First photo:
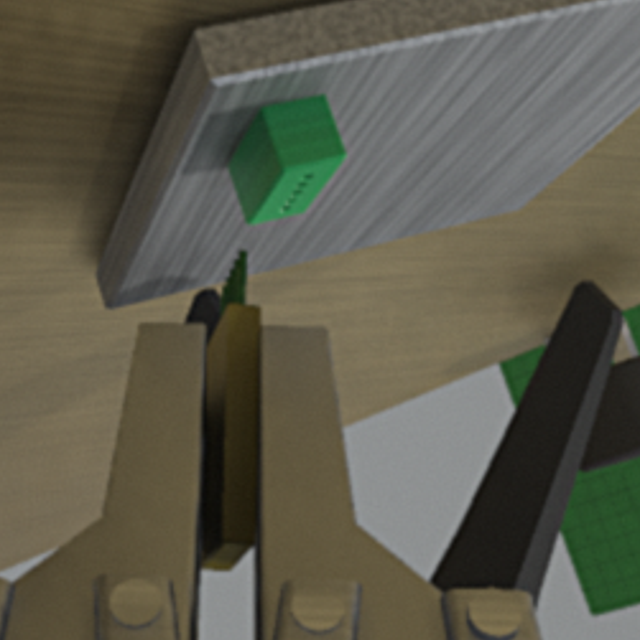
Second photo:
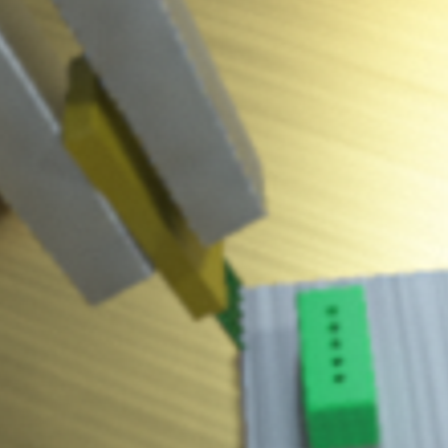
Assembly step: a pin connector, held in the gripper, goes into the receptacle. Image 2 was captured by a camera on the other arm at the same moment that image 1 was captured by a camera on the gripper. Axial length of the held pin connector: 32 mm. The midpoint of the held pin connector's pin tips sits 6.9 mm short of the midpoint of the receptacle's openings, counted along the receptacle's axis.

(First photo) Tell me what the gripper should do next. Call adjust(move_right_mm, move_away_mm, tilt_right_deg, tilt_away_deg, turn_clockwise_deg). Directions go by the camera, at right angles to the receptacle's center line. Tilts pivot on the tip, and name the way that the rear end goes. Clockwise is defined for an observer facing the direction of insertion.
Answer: adjust(9.3, 2.5, 17, 12, 1)
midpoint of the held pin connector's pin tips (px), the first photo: (233, 269)
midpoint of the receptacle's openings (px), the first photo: (295, 193)
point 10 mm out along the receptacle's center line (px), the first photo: (322, 274)
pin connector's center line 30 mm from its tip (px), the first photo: (227, 534)
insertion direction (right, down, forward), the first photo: [-0.29, -0.92, 0.25]
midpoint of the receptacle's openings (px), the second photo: (334, 343)
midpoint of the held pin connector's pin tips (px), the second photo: (241, 316)
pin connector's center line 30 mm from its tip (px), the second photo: (94, 111)
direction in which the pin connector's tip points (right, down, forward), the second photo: [0.33, 0.62, 0.71]
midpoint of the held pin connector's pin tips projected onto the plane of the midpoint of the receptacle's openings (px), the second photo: (249, 357)
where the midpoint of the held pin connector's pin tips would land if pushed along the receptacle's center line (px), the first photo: (215, 213)
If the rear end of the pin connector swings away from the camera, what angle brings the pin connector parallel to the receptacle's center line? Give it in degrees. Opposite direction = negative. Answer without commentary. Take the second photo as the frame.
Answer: -7
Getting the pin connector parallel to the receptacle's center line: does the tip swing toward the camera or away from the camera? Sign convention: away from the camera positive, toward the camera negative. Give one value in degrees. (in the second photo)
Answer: 7
